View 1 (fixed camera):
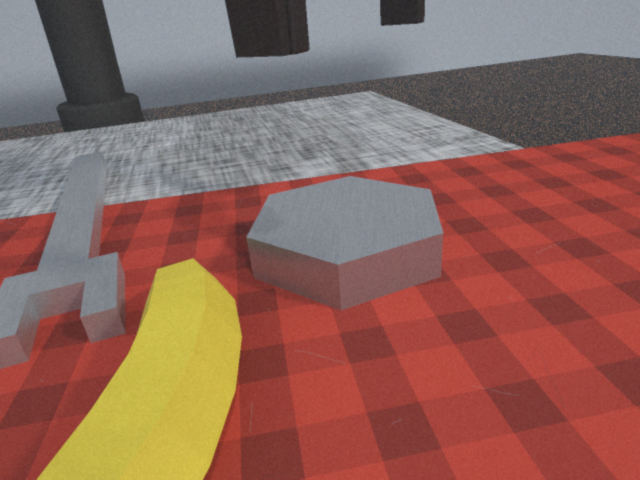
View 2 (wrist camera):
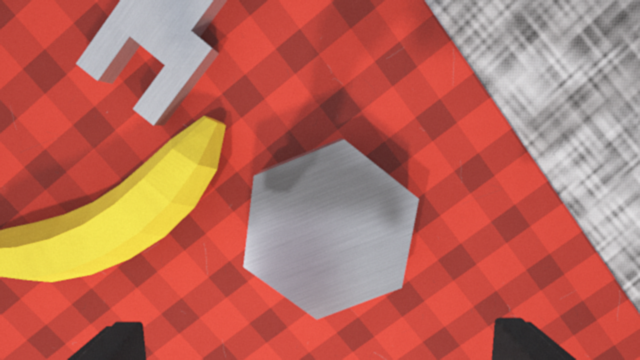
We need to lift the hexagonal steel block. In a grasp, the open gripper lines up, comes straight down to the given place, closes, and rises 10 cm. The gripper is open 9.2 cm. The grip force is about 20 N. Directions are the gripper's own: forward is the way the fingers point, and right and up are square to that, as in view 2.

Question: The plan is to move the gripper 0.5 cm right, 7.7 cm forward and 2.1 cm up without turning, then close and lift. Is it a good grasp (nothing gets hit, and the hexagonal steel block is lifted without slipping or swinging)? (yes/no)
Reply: yes

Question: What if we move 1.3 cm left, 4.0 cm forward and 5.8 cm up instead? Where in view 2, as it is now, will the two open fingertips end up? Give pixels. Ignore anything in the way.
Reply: (151, 128) and (409, 126)

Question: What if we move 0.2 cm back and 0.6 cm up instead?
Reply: (140, 336) and (497, 332)

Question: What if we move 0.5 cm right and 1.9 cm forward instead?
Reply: (192, 311) and (478, 309)

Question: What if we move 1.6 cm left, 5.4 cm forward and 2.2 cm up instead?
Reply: (168, 217) and (390, 215)
